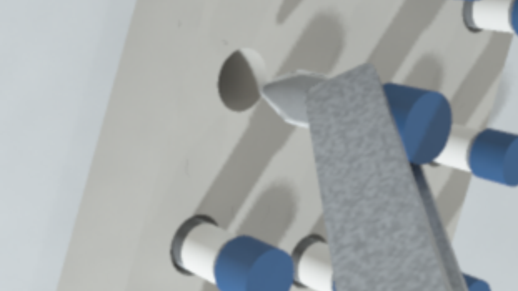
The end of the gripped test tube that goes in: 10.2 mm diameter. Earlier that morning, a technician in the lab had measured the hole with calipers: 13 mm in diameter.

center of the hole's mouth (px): (242, 80)
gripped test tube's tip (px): (263, 88)
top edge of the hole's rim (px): (250, 48)
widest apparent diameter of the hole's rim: 65 px
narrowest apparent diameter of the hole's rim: 47 px
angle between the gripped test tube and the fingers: 43°
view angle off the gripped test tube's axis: 44°
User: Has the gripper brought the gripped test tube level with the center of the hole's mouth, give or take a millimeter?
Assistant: no
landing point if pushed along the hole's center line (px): (240, 82)
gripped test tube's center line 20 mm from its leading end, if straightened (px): (339, 106)
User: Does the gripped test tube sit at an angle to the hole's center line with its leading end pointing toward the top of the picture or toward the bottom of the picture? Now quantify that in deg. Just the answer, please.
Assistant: 0°
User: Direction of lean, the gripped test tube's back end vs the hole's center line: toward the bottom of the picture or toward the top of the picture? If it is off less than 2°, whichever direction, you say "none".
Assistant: none
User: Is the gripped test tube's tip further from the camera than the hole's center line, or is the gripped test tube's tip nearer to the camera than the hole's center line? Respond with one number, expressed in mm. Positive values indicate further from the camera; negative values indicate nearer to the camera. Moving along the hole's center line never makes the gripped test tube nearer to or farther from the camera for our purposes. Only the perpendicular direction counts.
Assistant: -0.4
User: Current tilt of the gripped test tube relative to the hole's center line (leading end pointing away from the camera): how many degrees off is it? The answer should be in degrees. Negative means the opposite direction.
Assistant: 0
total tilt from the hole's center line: 0°
